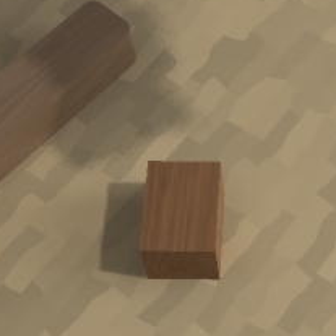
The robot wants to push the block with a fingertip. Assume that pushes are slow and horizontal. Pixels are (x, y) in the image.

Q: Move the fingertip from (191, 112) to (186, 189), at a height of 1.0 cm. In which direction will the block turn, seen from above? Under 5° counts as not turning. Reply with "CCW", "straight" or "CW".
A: straight
